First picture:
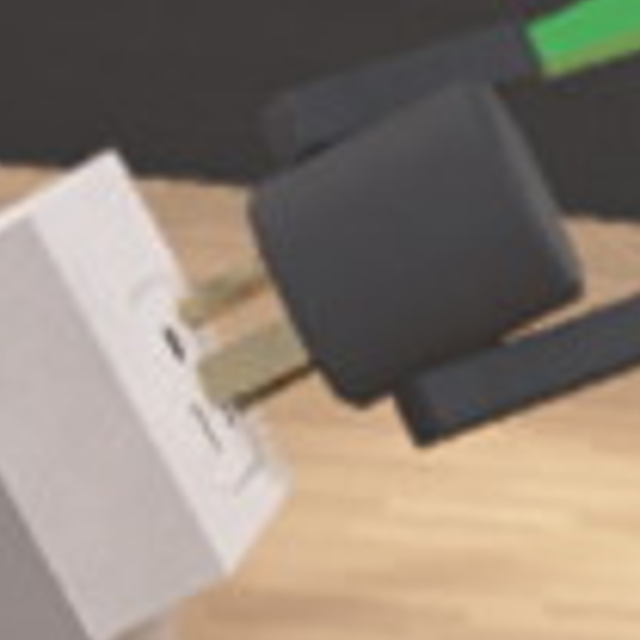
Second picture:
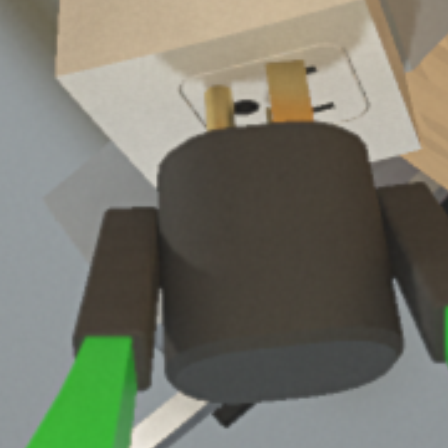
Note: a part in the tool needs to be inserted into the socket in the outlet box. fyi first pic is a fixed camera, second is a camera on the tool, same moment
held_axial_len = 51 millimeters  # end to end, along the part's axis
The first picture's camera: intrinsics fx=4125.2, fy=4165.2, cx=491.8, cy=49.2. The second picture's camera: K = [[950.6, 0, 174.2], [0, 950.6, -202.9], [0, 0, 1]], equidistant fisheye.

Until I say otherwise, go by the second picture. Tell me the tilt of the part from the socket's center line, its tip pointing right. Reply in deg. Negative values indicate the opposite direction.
-1

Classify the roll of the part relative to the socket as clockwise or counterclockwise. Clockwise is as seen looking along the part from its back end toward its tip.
Clockwise

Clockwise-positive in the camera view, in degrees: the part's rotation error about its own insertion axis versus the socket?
17°

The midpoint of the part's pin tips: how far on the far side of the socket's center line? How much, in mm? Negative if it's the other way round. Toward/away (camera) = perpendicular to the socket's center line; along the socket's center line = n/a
-5

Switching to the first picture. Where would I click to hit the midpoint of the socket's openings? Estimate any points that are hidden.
(195, 382)

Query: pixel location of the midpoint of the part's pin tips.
(199, 355)

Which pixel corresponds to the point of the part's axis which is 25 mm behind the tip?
(363, 271)

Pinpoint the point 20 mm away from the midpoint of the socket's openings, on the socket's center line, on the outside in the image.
(325, 312)

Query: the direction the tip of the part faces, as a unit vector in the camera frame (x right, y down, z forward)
[-0.89, 0.45, 0.11]

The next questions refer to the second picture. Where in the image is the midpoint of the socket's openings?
(277, 99)

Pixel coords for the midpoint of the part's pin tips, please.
(253, 88)

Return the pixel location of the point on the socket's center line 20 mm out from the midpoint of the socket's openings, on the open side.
(289, 202)

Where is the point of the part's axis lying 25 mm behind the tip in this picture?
(268, 218)

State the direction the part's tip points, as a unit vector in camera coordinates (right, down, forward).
[-0.04, -0.59, 0.80]

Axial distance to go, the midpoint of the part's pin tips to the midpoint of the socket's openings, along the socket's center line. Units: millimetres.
1 mm

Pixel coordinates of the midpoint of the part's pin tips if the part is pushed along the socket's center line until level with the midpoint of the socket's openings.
(253, 85)

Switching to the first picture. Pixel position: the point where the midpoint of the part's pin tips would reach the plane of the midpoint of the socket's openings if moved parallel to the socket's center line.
(195, 357)

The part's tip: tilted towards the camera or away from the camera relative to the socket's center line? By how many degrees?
3 degrees towards

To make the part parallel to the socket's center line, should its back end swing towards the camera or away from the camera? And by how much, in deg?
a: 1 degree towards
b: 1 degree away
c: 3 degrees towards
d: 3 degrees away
c
